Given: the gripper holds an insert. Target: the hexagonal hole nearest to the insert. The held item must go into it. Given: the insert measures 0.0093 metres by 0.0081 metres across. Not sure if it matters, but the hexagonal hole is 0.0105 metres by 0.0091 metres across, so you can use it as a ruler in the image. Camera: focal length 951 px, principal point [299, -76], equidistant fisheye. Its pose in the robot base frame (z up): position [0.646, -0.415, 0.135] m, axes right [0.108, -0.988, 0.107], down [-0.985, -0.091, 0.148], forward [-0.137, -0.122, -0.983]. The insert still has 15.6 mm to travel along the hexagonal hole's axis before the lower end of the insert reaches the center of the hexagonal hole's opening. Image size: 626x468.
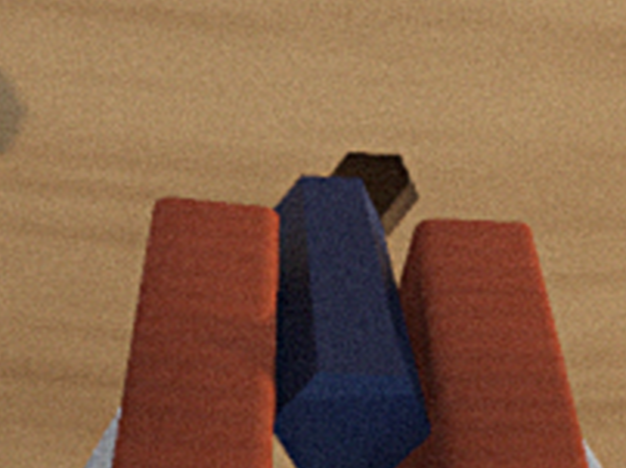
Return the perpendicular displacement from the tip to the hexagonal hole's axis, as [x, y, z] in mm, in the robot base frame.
[-4.5, -6.9, 0.0]
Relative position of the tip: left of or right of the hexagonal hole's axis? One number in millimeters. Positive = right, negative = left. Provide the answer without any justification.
-4.4
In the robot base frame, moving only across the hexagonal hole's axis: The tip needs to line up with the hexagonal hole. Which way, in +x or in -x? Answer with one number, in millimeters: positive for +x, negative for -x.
-4.5
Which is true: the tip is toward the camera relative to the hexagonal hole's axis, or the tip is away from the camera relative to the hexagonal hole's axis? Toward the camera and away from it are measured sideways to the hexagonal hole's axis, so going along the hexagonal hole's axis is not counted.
Toward
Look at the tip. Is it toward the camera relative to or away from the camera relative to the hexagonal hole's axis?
Toward
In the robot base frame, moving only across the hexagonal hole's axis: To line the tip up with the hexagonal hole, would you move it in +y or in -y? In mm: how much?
-y, 6.9 mm
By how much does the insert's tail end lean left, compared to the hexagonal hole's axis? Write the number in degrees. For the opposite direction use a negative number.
+4.4
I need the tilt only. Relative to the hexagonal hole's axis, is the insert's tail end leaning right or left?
Left
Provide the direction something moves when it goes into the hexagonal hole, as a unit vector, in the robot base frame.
[0.00, 0.00, -1.00]
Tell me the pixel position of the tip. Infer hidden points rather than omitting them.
[324, 221]
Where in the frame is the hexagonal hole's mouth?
[368, 195]
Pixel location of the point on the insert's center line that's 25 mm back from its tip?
[350, 422]
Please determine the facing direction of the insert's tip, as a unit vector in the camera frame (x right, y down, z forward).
[-0.03, -0.17, 0.98]
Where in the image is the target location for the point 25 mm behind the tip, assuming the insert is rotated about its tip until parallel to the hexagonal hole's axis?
[383, 412]
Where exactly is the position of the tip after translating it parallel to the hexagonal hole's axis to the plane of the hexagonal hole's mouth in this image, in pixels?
[303, 149]
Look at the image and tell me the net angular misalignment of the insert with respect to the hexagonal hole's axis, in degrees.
4.4°
